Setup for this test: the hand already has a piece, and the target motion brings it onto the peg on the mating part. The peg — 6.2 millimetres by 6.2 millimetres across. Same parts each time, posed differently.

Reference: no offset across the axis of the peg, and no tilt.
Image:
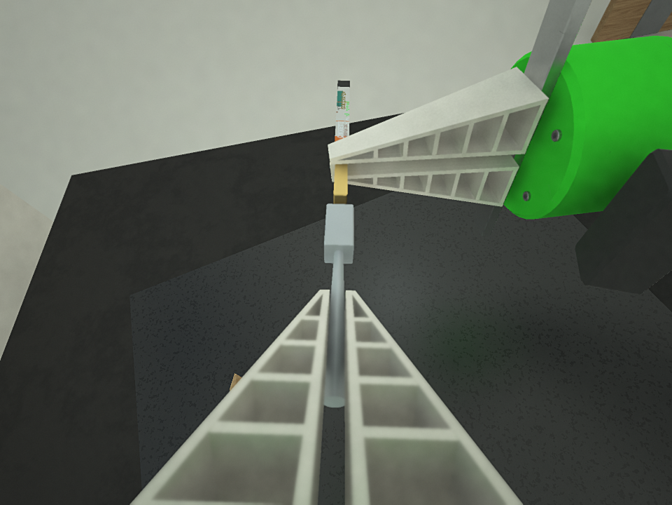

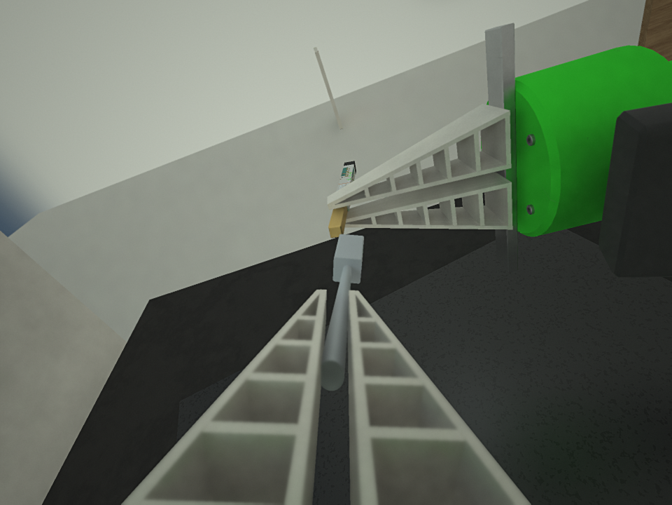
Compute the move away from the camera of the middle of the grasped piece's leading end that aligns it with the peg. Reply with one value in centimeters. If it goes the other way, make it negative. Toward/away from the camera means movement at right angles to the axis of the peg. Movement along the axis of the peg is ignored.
-0.24
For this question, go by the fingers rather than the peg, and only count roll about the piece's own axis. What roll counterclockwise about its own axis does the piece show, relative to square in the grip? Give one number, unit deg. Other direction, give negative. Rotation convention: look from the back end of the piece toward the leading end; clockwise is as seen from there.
-1.0
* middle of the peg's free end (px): (335, 232)
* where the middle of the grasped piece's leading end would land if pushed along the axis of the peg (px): (351, 239)
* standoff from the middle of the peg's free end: 0.62 cm

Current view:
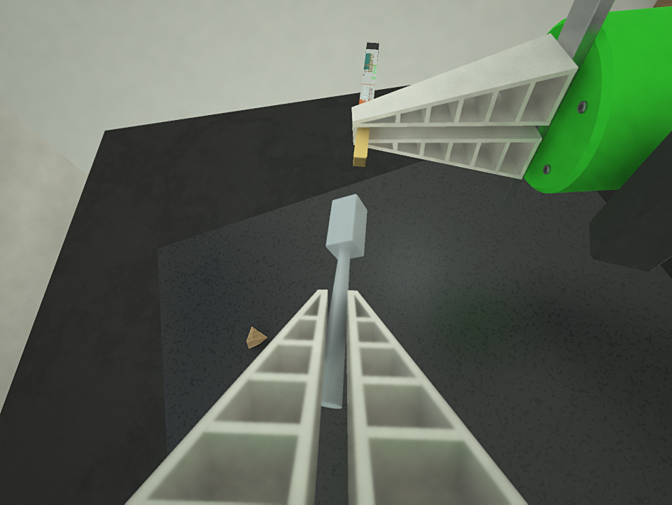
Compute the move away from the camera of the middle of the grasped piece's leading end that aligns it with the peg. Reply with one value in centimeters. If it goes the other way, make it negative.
0.02
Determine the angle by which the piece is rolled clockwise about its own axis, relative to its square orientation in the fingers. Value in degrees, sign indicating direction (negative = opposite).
-28.6
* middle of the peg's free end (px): (359, 162)
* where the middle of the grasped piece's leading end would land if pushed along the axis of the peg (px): (355, 161)
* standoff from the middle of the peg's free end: 2.78 cm
